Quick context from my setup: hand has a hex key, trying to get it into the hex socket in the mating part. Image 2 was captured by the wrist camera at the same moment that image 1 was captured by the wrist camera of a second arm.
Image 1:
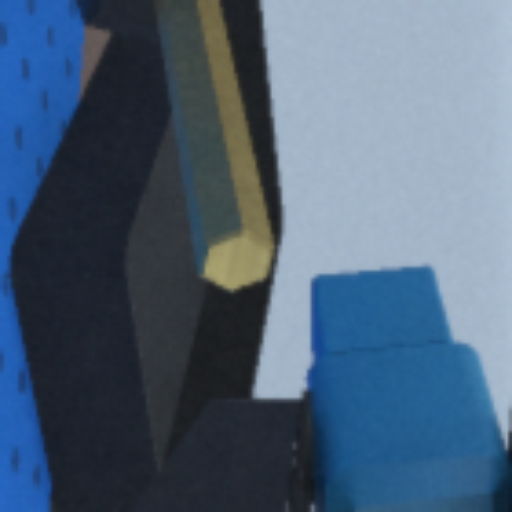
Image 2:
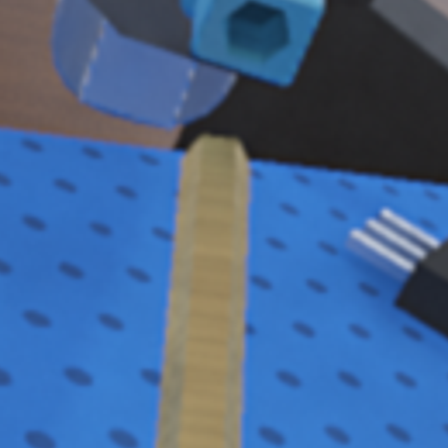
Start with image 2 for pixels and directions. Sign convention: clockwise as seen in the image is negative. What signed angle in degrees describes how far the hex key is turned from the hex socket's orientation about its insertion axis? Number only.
12

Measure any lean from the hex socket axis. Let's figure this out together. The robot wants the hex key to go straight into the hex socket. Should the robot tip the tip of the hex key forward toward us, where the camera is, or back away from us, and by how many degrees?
Back away from us, 3 degrees.

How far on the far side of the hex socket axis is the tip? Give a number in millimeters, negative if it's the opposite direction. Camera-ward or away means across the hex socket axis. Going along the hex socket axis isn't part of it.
9.5

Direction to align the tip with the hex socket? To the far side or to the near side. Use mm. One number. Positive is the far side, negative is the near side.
-9.5

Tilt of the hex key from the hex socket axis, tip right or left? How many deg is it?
Right, 1°
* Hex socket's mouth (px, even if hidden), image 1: x=371, y=319
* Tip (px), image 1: x=236, y=263
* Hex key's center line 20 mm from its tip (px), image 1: x=211, y=129
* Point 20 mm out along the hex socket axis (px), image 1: x=339, y=173
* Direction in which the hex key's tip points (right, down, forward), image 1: [0.19, 0.57, -0.80]
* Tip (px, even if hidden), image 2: x=216, y=160
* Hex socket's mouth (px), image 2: x=256, y=32
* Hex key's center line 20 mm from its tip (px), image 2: x=207, y=290
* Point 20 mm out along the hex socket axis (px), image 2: x=255, y=139
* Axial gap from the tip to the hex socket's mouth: 9.0 mm
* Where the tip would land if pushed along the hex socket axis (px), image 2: x=218, y=113
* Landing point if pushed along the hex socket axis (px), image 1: x=244, y=334
